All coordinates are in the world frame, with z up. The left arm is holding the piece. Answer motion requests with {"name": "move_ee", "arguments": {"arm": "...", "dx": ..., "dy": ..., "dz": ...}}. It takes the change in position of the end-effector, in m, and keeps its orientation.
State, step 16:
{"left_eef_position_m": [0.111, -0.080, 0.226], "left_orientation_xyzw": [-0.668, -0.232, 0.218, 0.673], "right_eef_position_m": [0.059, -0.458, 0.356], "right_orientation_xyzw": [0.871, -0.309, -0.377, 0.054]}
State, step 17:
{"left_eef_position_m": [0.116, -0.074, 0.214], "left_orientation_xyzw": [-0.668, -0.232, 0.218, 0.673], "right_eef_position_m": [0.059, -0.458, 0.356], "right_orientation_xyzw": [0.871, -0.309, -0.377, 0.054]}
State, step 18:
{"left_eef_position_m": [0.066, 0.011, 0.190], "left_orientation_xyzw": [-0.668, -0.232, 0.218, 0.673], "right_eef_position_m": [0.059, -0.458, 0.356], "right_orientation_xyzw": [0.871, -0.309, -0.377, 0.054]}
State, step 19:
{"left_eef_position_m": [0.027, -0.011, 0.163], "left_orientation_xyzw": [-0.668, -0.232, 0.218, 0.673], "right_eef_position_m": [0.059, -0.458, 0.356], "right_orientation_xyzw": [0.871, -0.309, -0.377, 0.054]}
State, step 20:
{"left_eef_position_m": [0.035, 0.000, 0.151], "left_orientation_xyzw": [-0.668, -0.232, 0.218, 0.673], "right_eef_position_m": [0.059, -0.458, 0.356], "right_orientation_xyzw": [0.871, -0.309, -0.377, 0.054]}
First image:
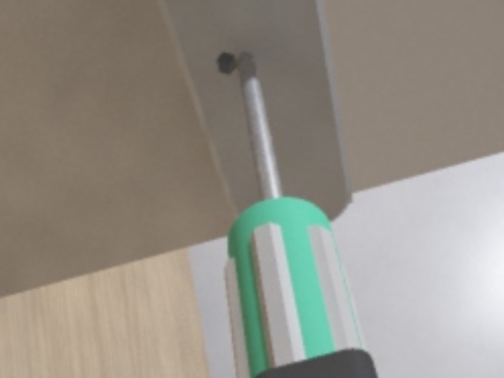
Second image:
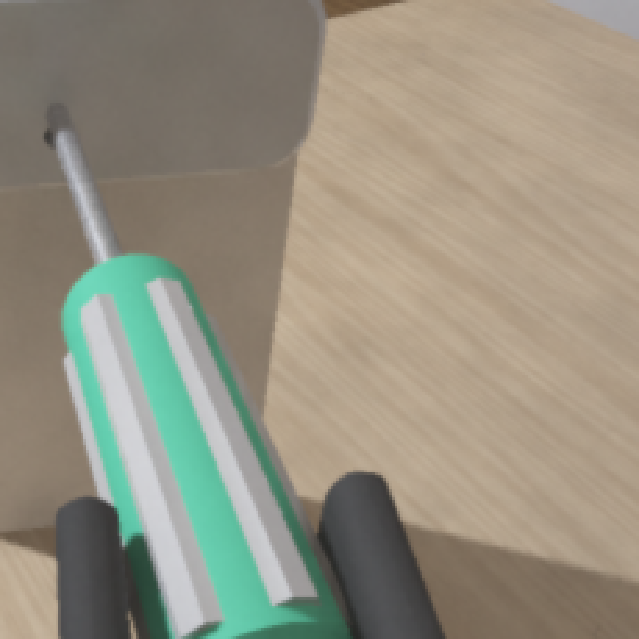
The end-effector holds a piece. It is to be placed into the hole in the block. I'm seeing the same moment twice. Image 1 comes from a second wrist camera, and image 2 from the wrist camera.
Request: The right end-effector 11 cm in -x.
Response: {"name": "move_ee", "arguments": {"arm": "right", "dx": -0.110, "dy": 0.000, "dz": 0.000}}
